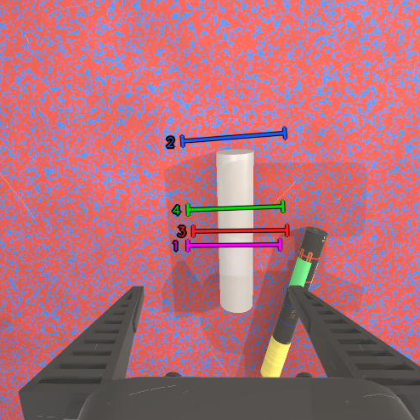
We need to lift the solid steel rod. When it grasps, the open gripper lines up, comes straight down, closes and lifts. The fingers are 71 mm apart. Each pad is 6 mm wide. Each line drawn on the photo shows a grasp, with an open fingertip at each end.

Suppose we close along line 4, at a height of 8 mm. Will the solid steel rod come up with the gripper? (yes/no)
yes
